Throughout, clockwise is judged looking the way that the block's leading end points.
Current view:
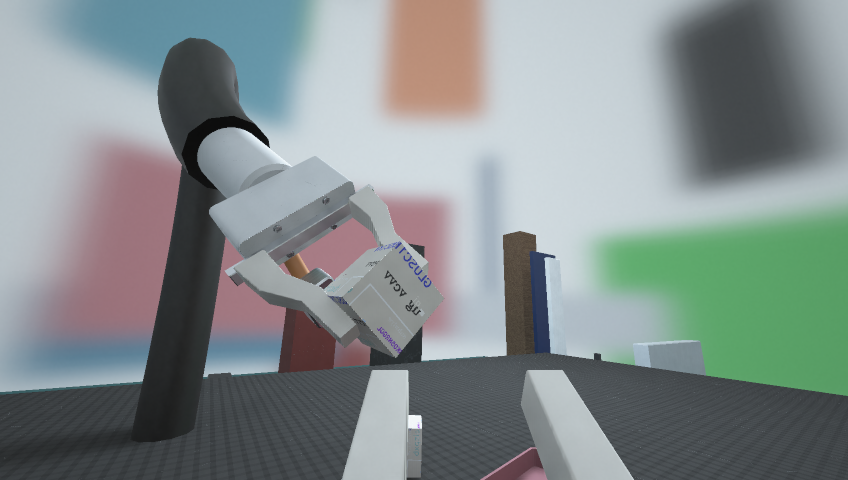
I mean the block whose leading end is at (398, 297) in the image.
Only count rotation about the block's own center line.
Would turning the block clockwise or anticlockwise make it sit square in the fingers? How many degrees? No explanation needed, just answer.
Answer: 5° anticlockwise
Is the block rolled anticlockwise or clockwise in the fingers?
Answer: clockwise
